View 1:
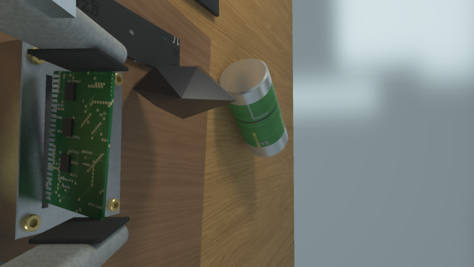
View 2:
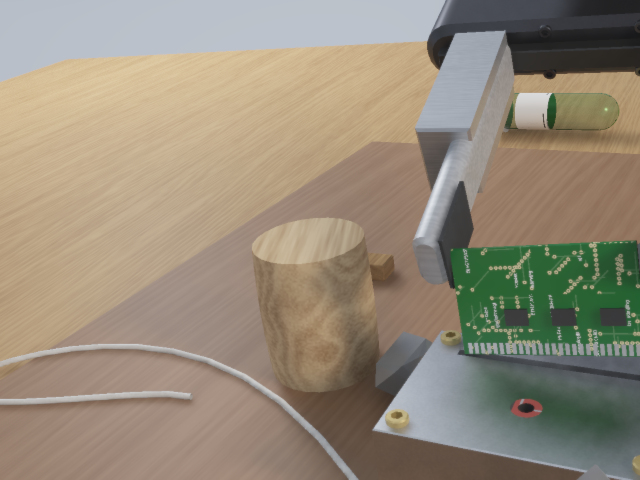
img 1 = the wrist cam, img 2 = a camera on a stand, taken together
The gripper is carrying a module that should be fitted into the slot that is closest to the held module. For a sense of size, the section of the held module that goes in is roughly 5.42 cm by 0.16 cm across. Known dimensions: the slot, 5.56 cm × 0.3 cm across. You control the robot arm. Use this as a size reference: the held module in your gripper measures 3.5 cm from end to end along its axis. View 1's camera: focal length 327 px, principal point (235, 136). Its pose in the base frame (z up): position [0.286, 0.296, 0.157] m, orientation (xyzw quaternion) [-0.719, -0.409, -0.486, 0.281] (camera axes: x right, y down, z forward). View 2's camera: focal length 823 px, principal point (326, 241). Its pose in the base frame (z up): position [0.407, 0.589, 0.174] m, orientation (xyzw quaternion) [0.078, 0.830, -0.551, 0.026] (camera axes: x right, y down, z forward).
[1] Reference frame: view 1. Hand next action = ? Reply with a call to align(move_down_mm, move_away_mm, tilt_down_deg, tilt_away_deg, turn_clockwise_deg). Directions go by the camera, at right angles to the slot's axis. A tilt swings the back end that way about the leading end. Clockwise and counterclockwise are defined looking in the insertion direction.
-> align(1.6, 0.9, -6, 7, 3)
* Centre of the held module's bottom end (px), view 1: (50, 137)
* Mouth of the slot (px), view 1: (47, 141)
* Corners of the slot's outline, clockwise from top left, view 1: (46, 74), (52, 76), (48, 207), (41, 208)
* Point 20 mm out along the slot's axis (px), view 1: (83, 140)
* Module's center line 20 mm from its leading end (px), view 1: (82, 142)
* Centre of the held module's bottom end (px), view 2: (551, 354)
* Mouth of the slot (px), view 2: (546, 364)
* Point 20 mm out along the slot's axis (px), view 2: (544, 306)
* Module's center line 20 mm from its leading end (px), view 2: (544, 292)
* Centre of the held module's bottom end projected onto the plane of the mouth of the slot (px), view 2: (552, 363)
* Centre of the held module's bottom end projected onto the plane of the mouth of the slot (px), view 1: (45, 137)
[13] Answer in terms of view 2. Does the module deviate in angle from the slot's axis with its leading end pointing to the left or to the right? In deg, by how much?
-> 5° right
